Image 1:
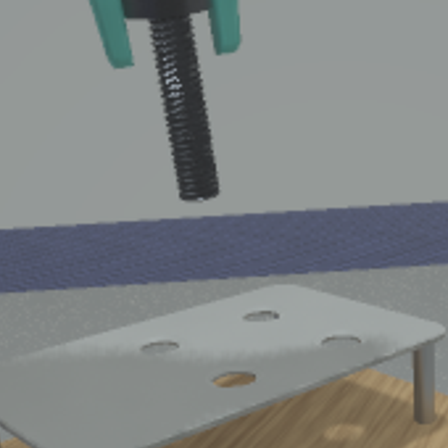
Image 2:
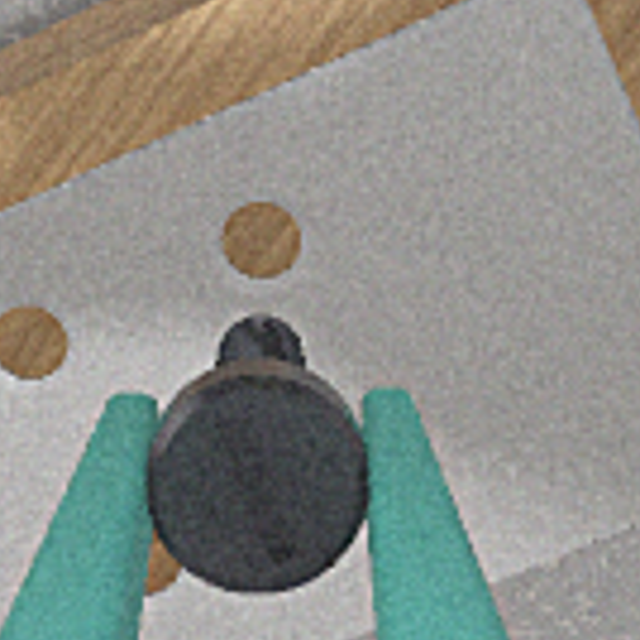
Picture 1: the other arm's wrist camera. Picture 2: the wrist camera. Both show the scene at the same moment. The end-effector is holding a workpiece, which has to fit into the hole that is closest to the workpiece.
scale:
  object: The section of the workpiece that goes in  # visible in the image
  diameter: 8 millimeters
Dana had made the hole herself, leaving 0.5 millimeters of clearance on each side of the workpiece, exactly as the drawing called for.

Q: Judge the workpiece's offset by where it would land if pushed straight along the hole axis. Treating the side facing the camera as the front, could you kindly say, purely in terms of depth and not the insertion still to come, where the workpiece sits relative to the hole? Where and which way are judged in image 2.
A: In front of it
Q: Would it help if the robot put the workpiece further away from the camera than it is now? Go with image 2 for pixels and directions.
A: Yes
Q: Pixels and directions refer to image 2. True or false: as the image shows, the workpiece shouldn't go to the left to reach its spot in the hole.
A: False
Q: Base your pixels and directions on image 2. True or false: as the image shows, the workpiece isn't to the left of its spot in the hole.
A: True
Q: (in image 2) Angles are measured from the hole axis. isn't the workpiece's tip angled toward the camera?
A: no
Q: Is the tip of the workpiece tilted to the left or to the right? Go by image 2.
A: The tip is tilted to the left.
